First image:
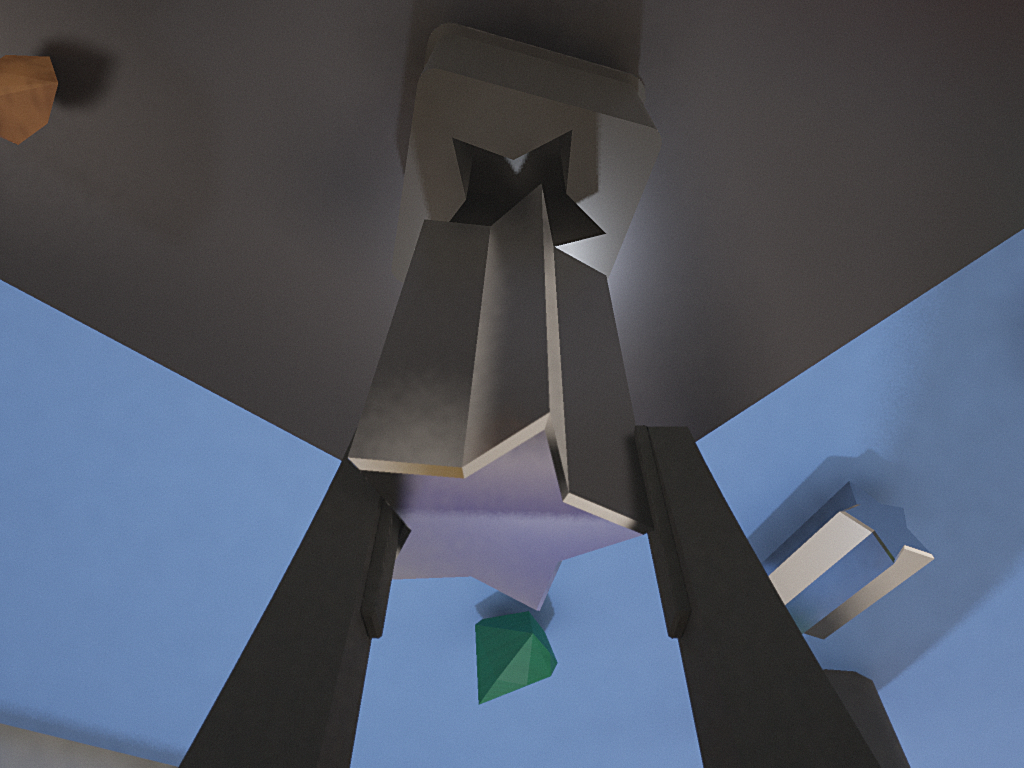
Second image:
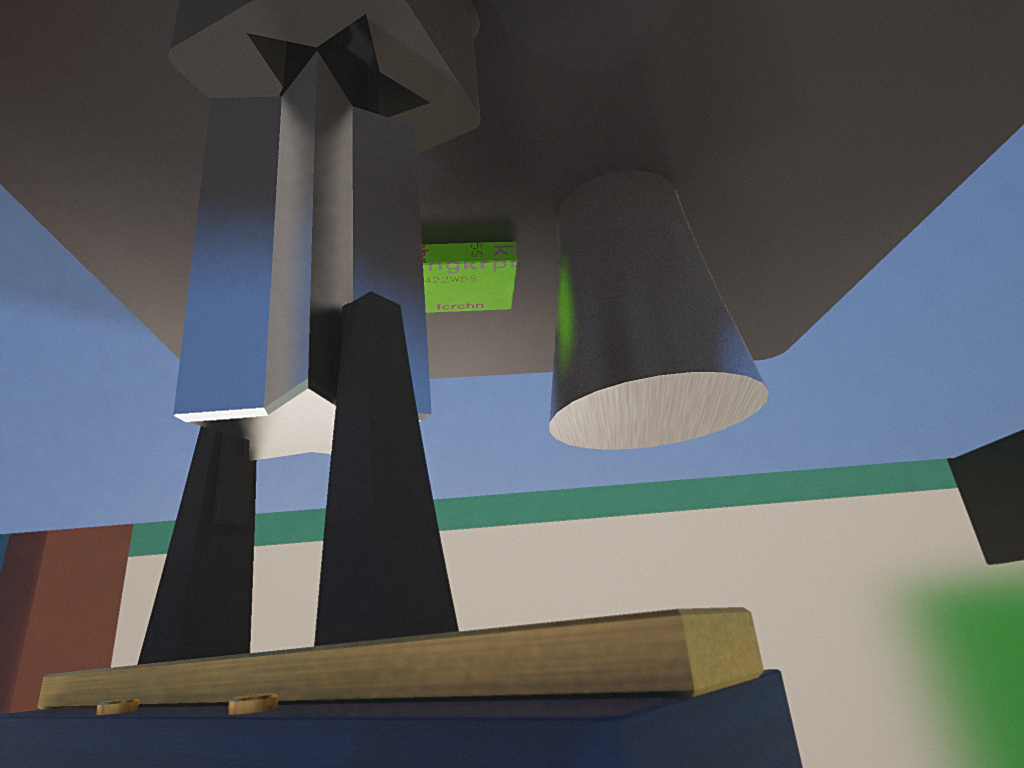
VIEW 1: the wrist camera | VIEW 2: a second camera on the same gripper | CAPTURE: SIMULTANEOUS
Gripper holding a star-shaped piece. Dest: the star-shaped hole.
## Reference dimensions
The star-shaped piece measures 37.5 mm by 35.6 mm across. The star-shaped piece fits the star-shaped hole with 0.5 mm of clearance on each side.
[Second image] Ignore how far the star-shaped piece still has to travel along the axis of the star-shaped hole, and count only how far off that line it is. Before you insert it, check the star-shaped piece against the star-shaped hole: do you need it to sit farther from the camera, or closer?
Farther
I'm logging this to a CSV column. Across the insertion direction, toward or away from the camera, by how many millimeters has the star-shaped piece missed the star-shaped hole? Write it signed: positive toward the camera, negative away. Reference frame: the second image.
4
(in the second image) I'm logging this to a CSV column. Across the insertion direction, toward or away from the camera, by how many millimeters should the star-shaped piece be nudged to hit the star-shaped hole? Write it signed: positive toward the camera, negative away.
-4
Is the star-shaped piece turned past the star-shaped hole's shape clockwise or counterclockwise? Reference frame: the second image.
counterclockwise
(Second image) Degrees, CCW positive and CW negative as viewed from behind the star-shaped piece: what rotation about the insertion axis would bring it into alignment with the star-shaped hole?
-14°
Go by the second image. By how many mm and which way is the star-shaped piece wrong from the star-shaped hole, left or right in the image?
3 mm left
